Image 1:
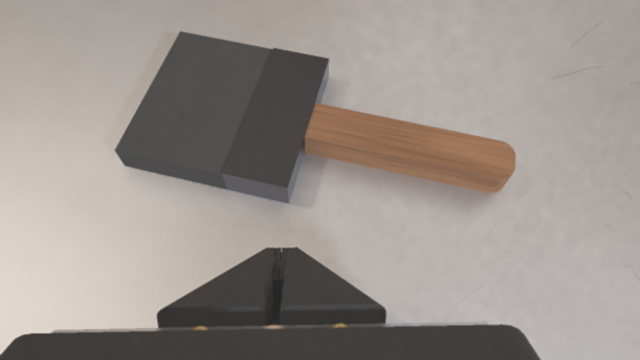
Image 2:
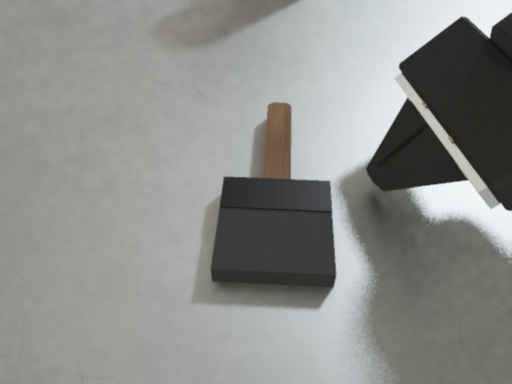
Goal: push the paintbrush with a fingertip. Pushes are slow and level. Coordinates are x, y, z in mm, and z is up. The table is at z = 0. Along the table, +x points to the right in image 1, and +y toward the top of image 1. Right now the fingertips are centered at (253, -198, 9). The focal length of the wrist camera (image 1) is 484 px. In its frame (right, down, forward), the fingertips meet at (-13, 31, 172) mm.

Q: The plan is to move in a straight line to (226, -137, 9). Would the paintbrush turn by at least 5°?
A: Yes

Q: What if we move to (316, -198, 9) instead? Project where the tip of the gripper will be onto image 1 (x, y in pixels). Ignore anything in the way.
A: (460, 268)
